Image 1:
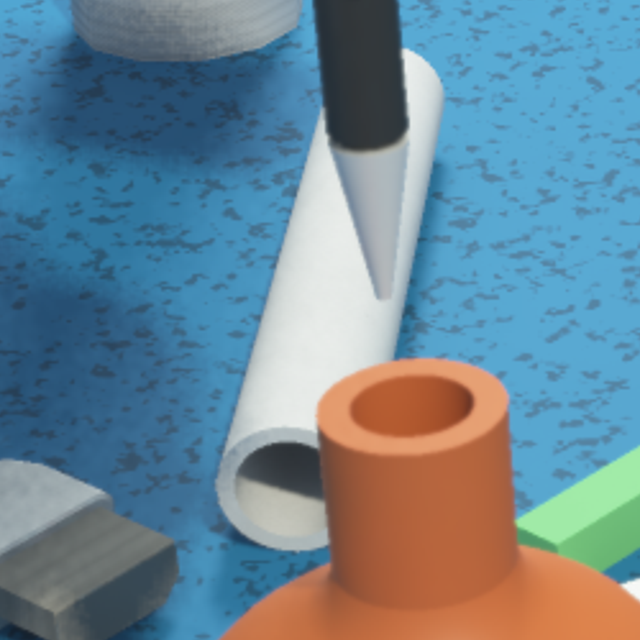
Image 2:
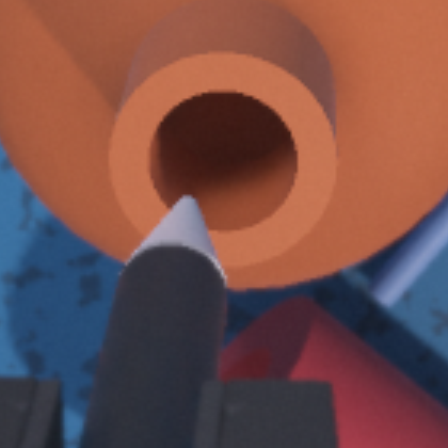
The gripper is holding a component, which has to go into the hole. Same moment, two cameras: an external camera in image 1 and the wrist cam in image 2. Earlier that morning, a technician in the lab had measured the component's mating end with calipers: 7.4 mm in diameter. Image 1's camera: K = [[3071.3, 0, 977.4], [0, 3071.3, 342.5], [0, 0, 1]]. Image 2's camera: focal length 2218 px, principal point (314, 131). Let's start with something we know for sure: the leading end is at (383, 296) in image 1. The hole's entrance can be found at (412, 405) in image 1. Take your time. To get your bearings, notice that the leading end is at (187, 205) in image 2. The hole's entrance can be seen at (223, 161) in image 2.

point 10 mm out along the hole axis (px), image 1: (404, 312)
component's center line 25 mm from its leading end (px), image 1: (360, 49)
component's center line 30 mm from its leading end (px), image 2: (157, 377)
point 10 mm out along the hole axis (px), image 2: (217, 206)
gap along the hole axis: 11.1 mm
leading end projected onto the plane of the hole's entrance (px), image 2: (195, 156)
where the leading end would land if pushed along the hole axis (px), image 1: (393, 399)
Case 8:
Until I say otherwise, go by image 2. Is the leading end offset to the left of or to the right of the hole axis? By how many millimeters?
left, 2.2 mm
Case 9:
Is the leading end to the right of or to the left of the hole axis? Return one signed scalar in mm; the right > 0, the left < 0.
-2.2
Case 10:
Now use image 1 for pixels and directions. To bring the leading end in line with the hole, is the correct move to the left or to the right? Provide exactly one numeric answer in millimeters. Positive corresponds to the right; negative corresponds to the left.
1.7
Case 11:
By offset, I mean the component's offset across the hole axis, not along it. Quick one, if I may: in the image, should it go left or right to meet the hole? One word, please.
right
